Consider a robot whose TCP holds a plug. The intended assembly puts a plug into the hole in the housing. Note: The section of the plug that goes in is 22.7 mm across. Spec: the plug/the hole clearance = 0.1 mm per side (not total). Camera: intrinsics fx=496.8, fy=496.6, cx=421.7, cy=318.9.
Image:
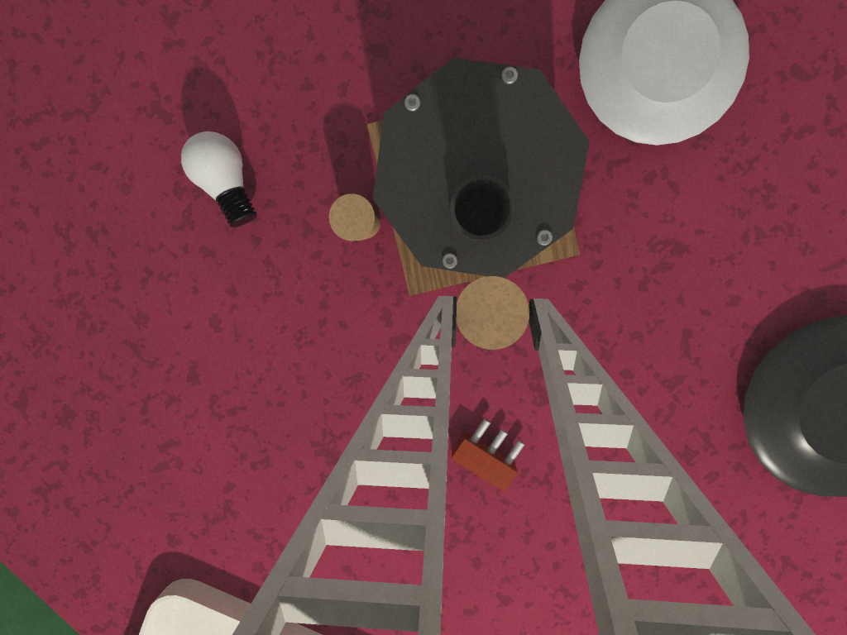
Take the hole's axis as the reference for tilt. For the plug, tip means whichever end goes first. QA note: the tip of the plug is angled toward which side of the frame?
Right

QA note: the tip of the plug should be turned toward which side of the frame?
Left

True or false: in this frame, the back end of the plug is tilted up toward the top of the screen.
True

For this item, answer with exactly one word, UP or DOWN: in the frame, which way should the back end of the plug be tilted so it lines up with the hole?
DOWN

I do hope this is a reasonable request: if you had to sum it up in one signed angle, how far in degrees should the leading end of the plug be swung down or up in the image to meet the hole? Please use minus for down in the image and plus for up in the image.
+2°

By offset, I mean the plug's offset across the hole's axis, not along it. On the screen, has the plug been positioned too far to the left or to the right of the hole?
It has been positioned too far to the right.

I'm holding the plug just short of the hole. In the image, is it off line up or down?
down

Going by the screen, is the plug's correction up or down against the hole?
The correction is up on the screen.

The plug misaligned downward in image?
Yes
